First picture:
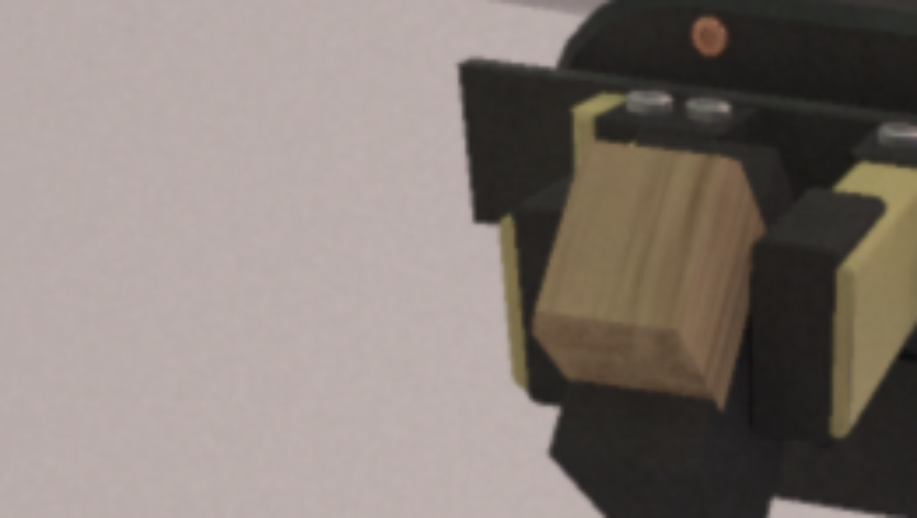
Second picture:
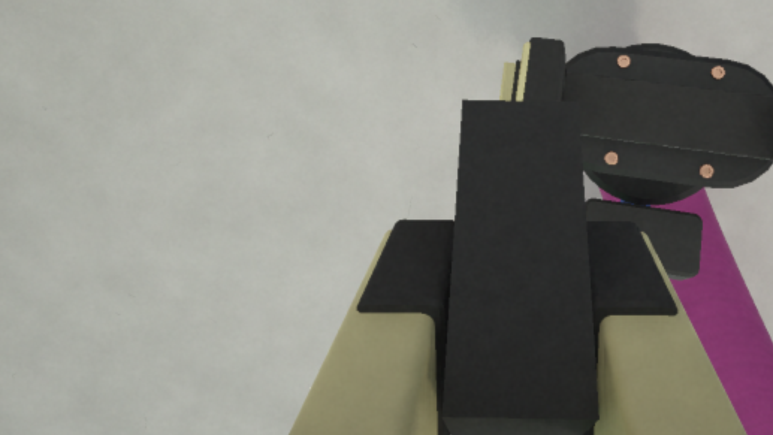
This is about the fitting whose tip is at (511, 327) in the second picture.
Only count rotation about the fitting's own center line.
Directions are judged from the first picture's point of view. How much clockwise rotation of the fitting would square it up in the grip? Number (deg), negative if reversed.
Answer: 0
